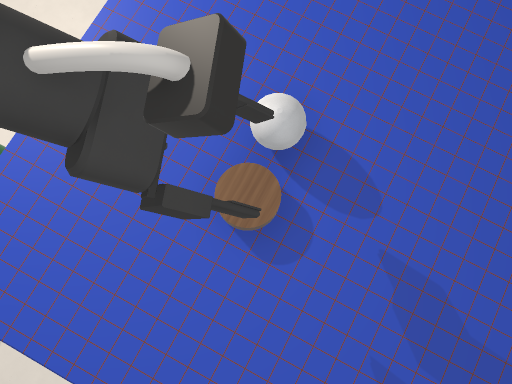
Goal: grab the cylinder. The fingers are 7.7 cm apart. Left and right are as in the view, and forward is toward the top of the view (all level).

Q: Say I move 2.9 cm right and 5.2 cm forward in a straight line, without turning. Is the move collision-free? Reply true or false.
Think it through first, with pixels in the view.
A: Path of the gripper's tip: (258, 164) to (292, 105)
Height above the table: 7.7 cm to 7.7 cm
Nothing is in the way.
Answer: true
